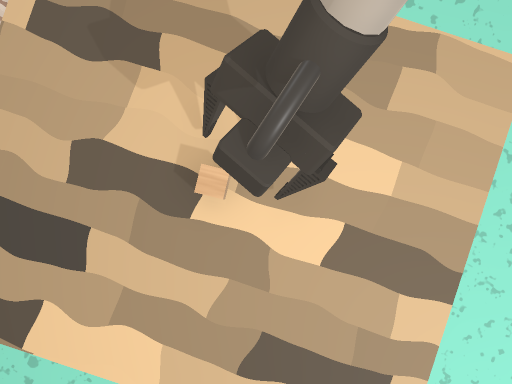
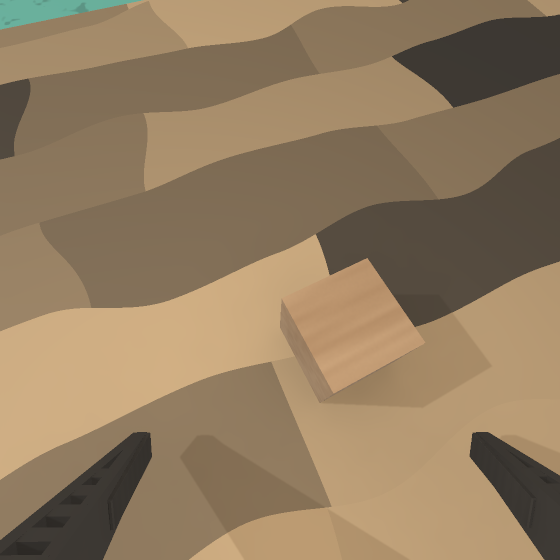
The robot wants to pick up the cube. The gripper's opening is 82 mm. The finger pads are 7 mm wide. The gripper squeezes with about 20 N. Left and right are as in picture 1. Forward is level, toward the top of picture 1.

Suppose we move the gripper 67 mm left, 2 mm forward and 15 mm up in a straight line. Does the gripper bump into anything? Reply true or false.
true
